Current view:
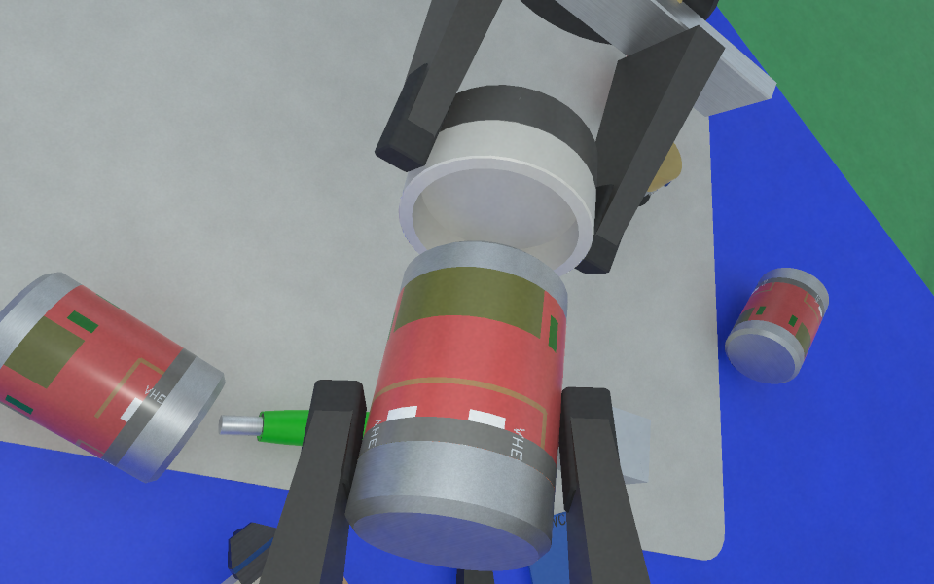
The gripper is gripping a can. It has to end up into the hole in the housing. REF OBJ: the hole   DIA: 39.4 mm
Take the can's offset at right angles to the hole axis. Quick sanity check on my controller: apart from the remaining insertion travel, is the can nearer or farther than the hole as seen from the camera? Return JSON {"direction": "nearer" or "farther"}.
{"direction": "farther"}
